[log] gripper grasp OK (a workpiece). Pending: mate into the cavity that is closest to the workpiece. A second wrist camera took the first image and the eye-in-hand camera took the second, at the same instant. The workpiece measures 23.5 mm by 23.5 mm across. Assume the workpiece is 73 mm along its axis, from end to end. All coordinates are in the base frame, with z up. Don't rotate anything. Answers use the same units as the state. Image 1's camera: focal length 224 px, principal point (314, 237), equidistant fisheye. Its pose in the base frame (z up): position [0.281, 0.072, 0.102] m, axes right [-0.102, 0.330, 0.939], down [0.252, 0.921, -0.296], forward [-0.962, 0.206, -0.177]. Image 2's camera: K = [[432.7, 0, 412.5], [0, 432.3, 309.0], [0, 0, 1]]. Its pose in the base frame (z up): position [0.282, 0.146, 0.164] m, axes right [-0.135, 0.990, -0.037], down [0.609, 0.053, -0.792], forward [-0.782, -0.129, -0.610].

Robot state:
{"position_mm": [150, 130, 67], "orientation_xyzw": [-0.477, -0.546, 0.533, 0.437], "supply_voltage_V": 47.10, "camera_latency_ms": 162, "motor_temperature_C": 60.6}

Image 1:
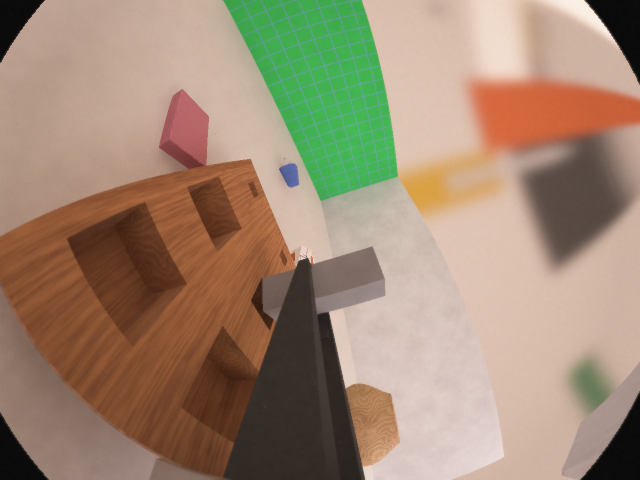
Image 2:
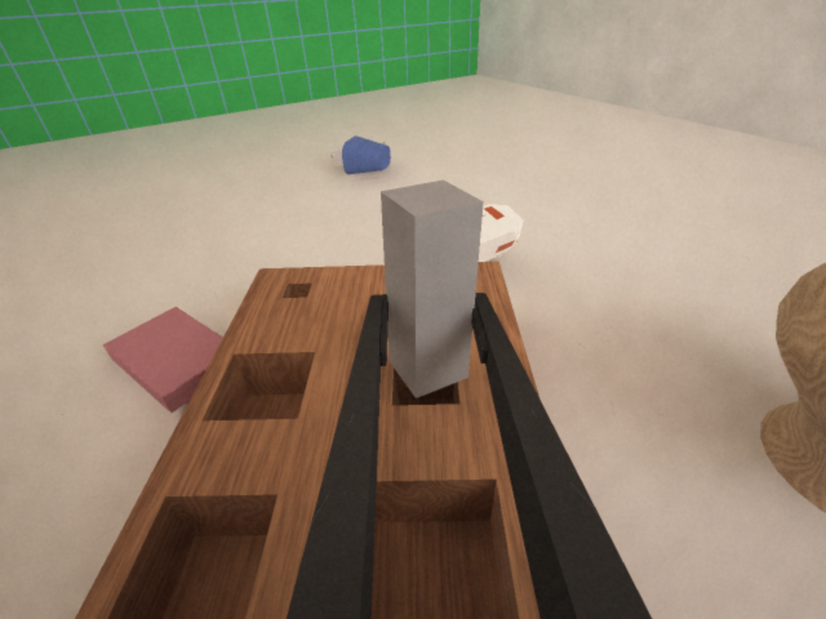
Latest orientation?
[-0.477, -0.546, 0.533, 0.437]

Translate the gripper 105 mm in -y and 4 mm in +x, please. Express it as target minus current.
[4, -105, 0]
